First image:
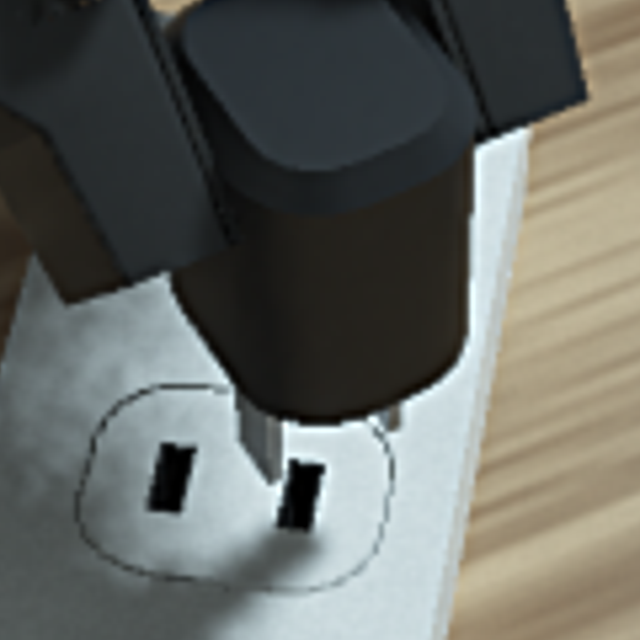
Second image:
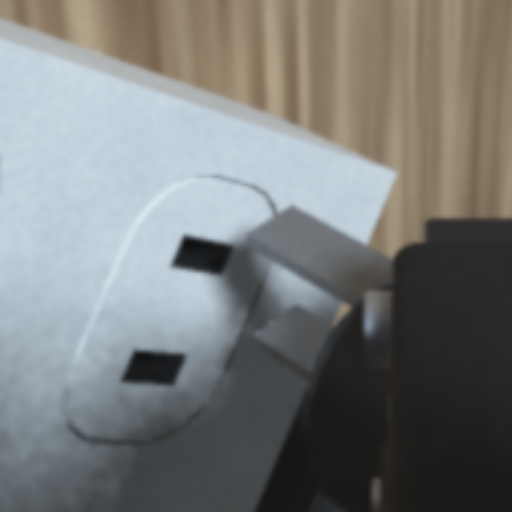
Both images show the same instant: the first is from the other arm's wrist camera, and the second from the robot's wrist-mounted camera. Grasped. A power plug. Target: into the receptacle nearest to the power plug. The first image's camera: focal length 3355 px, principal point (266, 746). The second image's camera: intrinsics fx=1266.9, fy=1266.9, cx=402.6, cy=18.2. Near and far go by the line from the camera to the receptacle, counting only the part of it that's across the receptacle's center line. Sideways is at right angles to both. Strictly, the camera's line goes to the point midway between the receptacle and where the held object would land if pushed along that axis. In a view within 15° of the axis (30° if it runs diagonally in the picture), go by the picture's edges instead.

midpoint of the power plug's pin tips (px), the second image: (270, 274)
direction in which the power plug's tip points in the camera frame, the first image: [0.02, 0.55, 0.83]
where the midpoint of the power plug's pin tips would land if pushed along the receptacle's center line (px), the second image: (208, 239)
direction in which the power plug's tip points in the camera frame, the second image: [-0.76, -0.30, 0.58]
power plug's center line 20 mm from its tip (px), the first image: (317, 296)
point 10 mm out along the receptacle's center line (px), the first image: (233, 421)
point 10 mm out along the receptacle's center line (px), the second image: (244, 353)
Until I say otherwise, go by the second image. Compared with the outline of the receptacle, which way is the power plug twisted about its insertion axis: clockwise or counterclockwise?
It's twisted counterclockwise.
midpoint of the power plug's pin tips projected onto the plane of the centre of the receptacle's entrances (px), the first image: (319, 496)
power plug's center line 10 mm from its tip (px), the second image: (342, 317)
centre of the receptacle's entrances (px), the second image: (178, 311)
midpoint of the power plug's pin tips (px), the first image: (319, 436)
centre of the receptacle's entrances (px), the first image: (235, 486)
